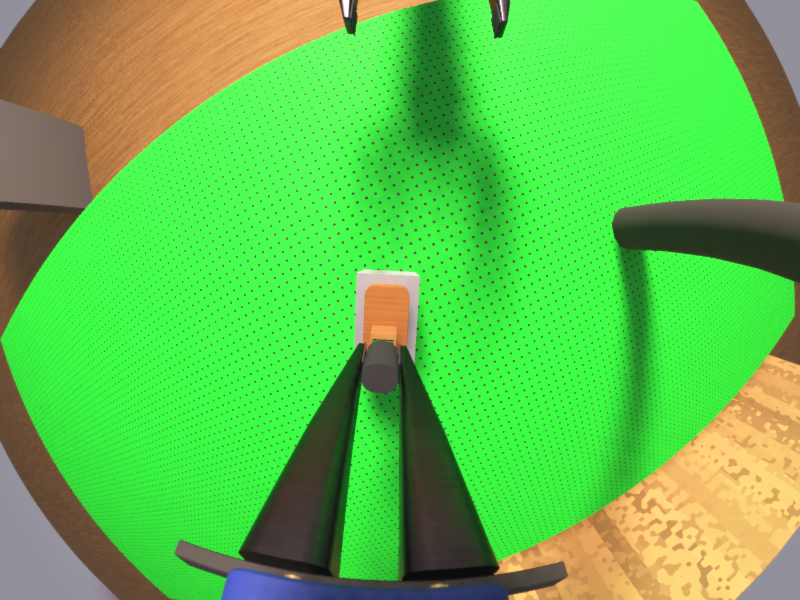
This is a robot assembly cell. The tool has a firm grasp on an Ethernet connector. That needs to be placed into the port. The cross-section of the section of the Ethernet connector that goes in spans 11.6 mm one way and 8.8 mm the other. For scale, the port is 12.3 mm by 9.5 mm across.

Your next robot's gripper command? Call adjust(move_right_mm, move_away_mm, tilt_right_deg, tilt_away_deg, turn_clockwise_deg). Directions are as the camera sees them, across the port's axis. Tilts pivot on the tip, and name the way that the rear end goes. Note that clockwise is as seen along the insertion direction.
adjust(-0.1, -0.1, 0, 0, 0)
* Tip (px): x=383, y=345
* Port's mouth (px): x=382, y=345
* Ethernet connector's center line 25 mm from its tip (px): x=381, y=358
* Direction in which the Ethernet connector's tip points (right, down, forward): [-0.02, -0.13, 0.99]
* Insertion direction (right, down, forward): [-0.02, -0.14, 0.99]
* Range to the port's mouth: 19.0 cm
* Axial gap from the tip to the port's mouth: 0.2 mm
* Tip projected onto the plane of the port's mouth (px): x=383, y=345
